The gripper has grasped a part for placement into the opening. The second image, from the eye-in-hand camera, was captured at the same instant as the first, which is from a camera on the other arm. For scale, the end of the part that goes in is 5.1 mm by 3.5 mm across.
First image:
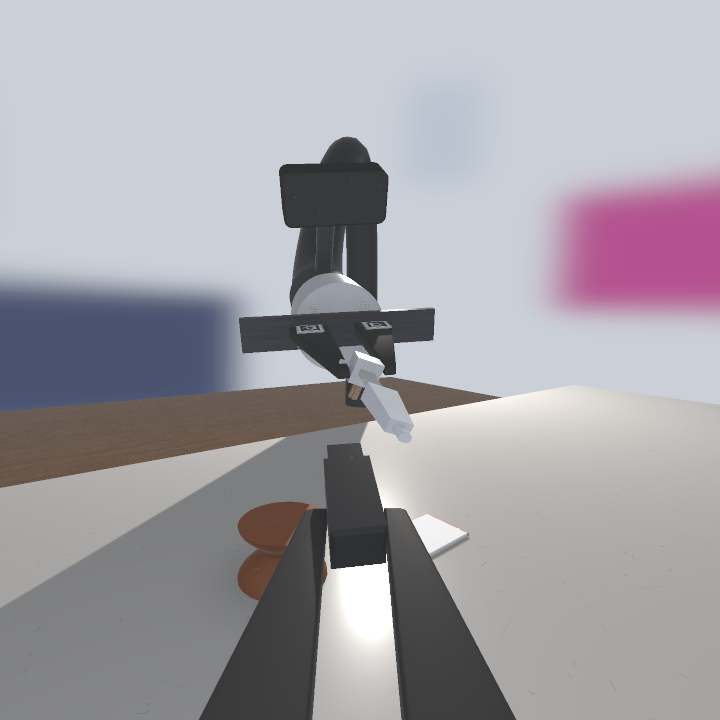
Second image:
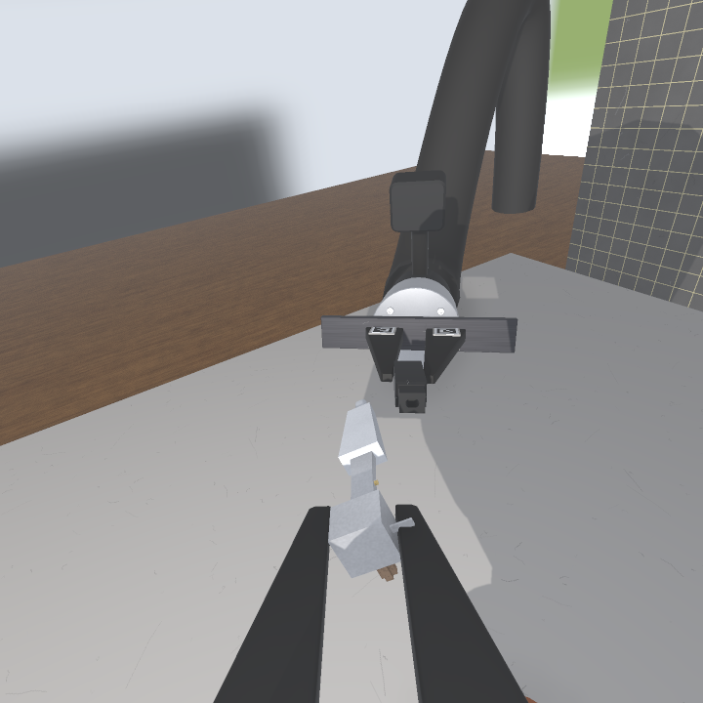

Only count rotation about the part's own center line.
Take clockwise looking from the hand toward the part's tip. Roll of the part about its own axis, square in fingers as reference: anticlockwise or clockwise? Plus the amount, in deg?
Anticlockwise, 24°
